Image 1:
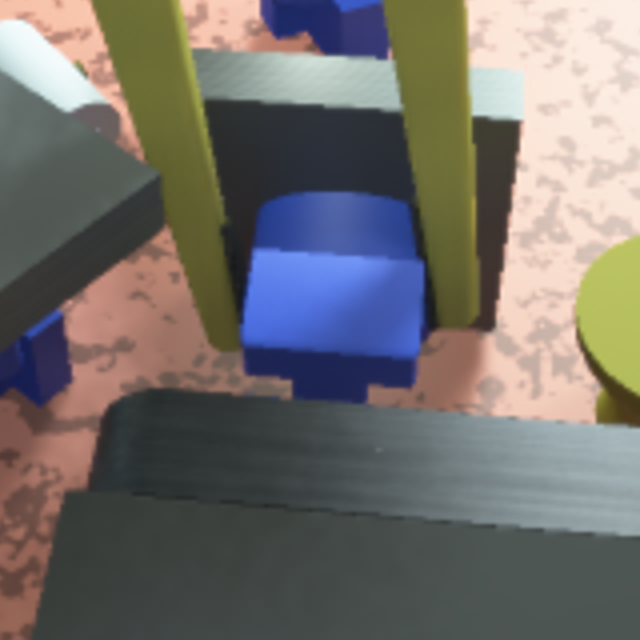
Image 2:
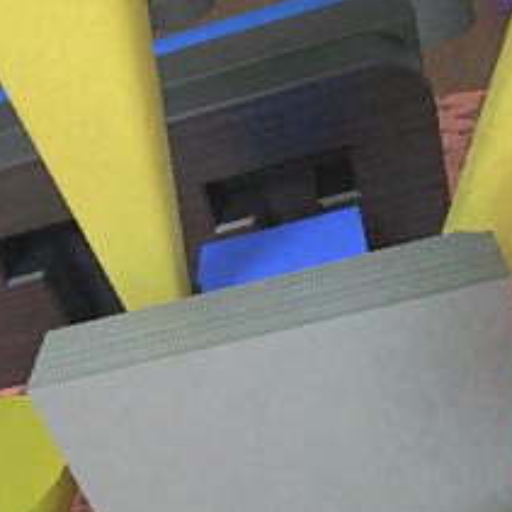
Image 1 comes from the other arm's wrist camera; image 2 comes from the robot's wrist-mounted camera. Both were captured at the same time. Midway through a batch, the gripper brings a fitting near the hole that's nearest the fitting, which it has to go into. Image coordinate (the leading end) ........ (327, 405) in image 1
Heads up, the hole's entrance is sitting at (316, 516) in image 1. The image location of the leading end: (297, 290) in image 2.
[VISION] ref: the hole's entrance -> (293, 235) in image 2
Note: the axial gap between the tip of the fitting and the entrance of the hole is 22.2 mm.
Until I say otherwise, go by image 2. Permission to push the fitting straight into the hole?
Yes. It's lined up and straight, so push it straight in.
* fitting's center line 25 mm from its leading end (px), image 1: (339, 292)
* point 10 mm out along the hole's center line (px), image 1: (322, 464)
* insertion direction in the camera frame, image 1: [-0.14, 0.78, -0.62]
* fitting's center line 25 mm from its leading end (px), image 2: (303, 368)
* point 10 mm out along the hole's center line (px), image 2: (294, 258)
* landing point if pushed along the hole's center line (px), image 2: (294, 235)
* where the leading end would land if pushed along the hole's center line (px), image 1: (314, 516)
